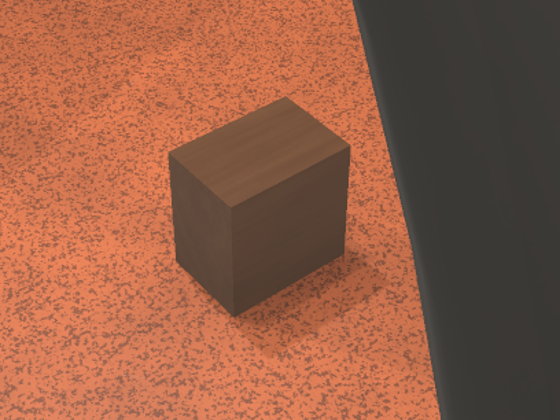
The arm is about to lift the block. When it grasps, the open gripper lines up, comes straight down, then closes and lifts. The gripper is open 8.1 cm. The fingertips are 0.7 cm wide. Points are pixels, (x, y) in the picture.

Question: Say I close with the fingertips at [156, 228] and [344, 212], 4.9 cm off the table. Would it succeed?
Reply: No
